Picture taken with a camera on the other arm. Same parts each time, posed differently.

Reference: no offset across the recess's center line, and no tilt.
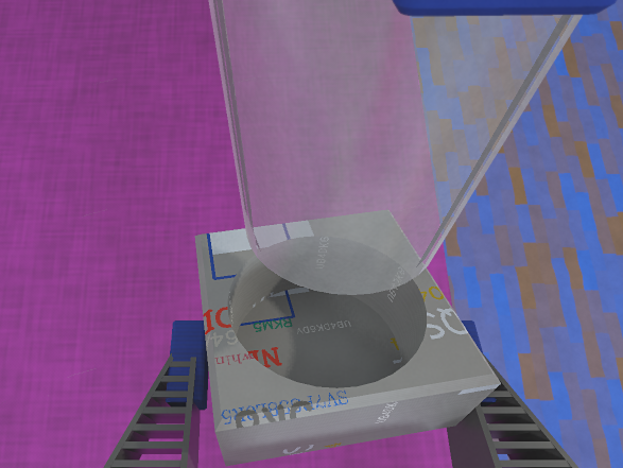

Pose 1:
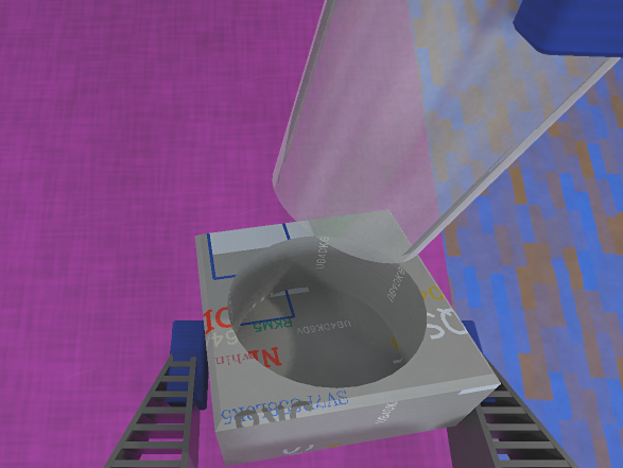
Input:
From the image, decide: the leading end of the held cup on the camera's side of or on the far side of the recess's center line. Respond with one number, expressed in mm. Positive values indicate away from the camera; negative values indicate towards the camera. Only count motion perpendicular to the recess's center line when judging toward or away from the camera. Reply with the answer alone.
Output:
13.4
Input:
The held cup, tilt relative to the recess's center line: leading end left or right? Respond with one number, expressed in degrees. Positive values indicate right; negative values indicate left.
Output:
-19
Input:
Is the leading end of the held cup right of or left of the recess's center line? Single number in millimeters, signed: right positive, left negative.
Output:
1.4
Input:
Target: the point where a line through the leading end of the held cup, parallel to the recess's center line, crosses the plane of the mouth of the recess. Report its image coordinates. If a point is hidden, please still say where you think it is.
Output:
(336, 266)

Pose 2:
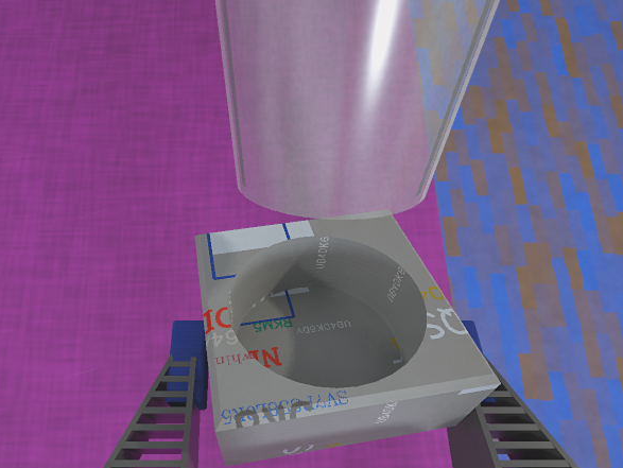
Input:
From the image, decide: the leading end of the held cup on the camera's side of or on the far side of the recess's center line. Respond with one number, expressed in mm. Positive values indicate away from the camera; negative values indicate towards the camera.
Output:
7.9
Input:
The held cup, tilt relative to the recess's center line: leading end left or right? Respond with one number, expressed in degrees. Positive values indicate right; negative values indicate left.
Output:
2
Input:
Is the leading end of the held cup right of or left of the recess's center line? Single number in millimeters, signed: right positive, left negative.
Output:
-3.6
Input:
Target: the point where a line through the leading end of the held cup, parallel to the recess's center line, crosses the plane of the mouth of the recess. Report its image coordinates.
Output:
(314, 276)

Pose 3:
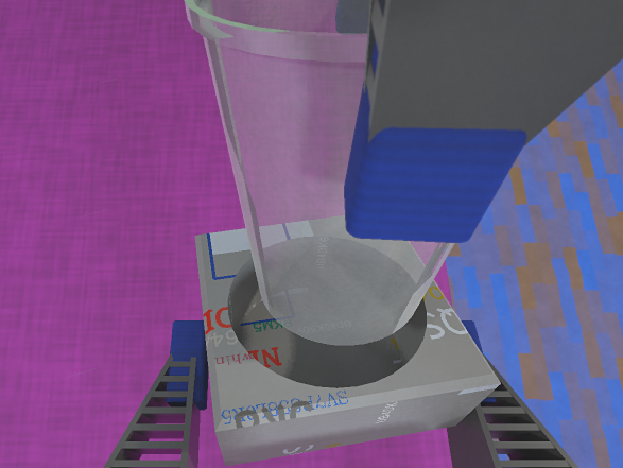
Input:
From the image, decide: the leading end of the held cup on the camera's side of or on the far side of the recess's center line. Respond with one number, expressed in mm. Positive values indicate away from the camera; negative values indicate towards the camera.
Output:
1.8
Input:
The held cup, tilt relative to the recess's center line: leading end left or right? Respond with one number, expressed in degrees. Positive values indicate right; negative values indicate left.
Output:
3
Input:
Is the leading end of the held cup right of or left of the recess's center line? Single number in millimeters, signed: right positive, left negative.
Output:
2.2
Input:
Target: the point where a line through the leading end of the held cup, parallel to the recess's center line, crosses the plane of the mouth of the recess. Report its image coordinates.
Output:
(333, 296)

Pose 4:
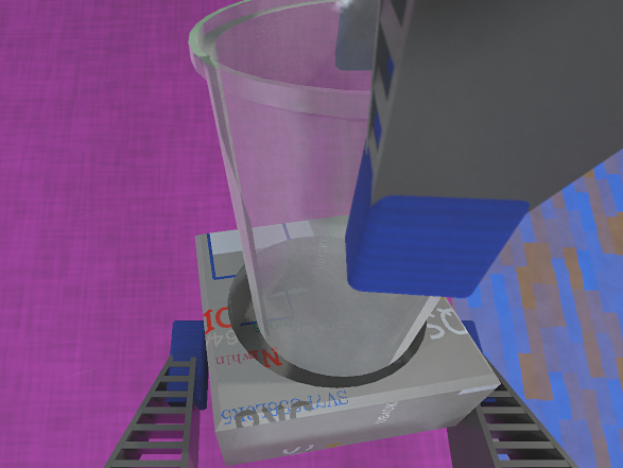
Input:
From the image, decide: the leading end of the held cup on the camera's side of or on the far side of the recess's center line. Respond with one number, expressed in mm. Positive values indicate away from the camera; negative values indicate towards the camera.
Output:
-4.1
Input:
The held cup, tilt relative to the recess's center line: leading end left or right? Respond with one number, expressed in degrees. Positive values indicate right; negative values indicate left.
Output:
2
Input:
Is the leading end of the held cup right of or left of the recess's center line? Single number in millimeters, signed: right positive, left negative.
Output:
2.7
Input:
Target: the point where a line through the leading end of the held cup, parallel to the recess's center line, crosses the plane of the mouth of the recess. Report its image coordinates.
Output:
(332, 313)

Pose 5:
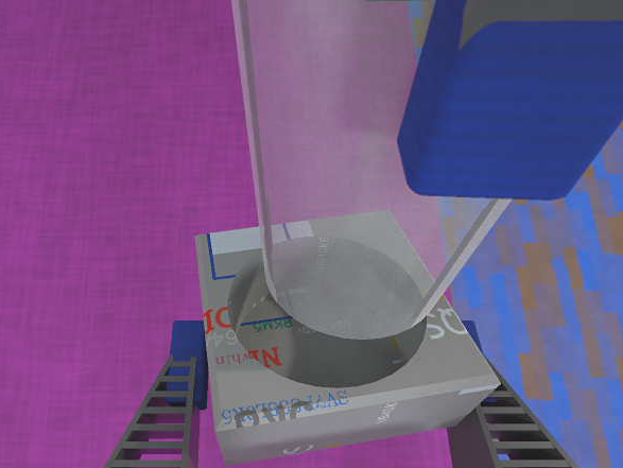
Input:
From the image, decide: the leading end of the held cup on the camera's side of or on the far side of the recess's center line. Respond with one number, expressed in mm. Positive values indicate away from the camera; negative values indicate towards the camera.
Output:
-0.6
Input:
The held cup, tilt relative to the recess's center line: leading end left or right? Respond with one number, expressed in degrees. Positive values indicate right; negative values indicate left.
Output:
0
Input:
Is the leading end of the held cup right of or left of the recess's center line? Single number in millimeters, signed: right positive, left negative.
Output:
4.3
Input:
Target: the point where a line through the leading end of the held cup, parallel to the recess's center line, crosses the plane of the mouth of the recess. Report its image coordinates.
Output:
(340, 304)

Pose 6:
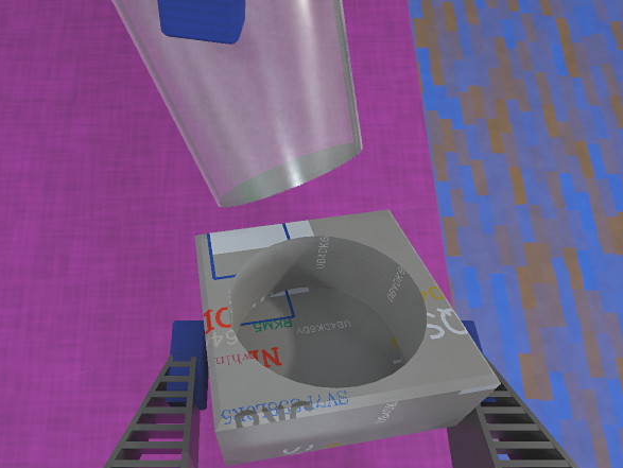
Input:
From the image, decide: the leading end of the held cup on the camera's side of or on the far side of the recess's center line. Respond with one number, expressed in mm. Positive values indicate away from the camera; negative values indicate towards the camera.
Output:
24.0
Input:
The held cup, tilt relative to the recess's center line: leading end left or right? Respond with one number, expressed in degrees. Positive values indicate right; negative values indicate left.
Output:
23
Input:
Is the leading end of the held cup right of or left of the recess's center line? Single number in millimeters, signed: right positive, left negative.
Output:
-13.5
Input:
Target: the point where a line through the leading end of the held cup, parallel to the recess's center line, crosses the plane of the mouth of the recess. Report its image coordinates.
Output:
(283, 237)

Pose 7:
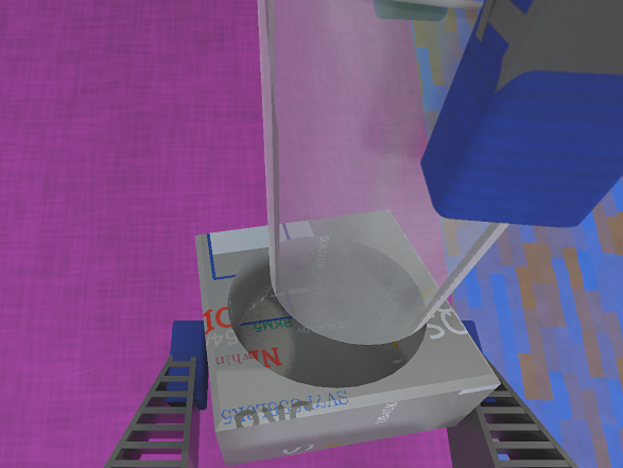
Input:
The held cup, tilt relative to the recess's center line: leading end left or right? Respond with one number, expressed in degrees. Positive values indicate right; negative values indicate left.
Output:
-2
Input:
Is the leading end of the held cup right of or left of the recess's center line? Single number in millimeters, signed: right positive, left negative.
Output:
5.4
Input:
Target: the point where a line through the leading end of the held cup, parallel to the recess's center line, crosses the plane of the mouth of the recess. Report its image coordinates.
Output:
(345, 302)
